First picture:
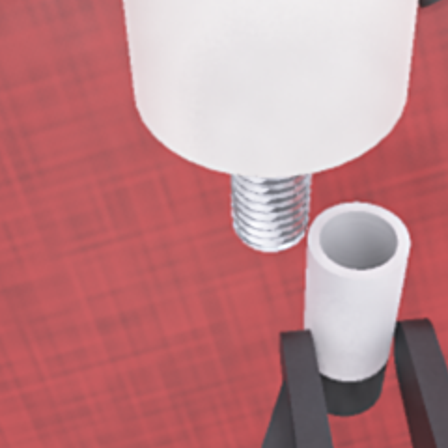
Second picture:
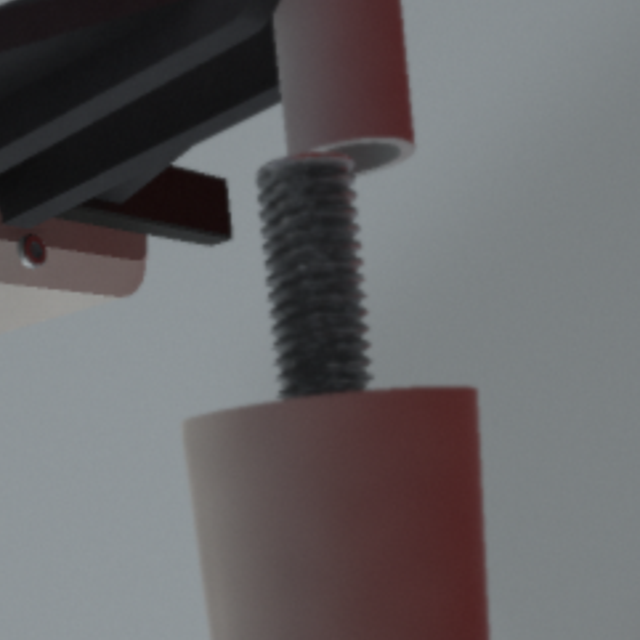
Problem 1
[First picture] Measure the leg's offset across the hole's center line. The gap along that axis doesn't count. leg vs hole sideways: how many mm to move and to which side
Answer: 11.6 mm, right
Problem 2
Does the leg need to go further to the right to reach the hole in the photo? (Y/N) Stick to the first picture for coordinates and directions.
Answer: Y
